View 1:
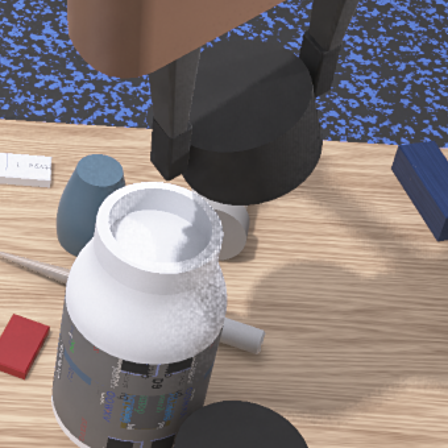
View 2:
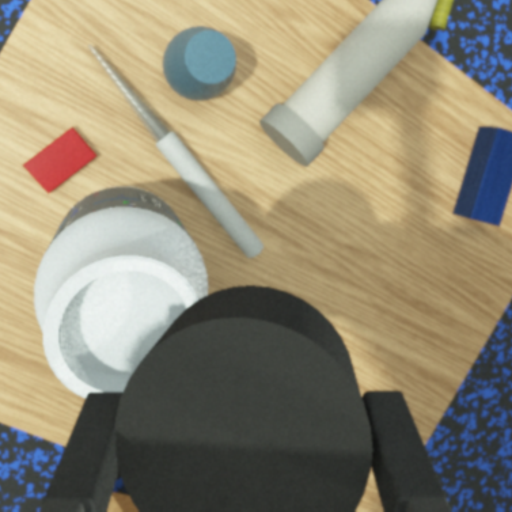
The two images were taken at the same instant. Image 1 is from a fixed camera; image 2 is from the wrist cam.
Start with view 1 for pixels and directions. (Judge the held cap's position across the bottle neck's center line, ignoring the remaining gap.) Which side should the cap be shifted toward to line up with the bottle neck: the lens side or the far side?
the lens side
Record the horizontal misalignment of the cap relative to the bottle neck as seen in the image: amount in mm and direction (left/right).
26.9 mm right
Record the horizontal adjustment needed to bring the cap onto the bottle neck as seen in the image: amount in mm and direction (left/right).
26.9 mm left
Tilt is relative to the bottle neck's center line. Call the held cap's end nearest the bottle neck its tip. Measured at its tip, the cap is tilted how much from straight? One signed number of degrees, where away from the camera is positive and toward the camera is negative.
+10°
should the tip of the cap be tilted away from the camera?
no
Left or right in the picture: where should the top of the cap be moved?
Right
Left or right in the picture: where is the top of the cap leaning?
Left
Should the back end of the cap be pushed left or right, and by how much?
Right, 18°
